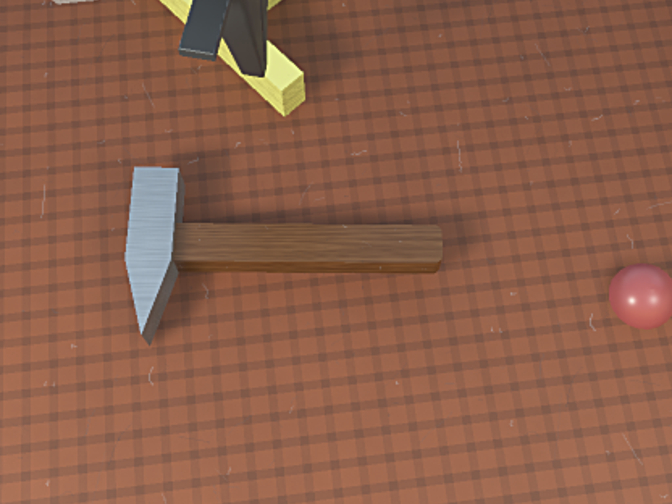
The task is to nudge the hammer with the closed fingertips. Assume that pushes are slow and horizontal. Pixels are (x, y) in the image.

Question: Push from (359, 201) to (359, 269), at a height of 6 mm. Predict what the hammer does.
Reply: It slides, and turns clockwise by about 15° (seen from above).
